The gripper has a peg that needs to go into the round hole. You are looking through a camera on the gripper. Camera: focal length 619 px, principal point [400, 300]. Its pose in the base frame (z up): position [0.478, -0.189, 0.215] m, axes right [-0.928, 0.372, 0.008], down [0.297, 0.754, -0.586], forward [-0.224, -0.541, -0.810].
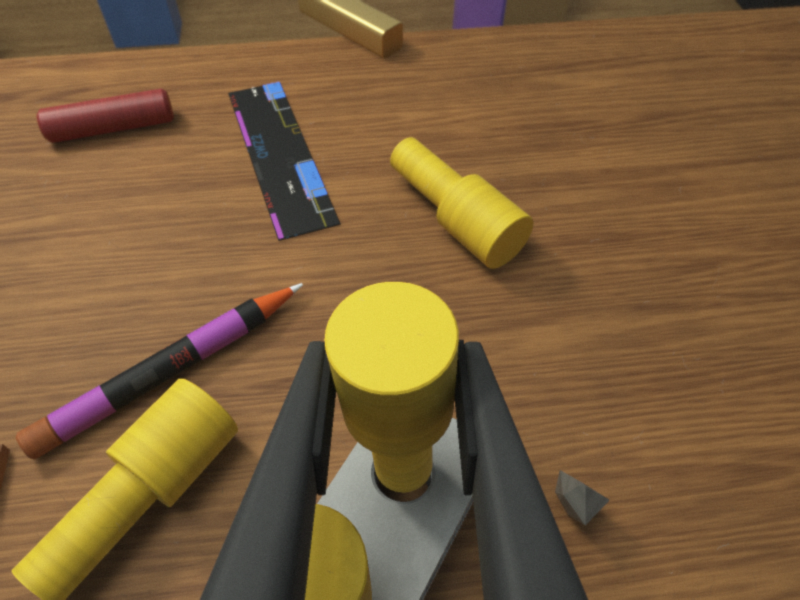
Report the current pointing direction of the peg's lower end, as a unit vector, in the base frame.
[-0.04, 0.02, -1.00]
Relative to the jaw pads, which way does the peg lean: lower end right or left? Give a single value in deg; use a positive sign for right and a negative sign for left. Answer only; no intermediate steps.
3
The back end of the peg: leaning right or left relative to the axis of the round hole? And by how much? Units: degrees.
3 degrees left
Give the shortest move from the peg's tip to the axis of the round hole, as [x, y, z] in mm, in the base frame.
[0.0, 0.0, 0.0]
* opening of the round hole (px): [403, 471]
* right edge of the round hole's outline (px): [432, 472]
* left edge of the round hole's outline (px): [374, 470]
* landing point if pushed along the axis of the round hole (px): [403, 471]
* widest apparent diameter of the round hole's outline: 58 px
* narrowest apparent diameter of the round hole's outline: 56 px
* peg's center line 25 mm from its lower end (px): [400, 433]
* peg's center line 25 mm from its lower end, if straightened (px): [404, 433]
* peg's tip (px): [403, 463]
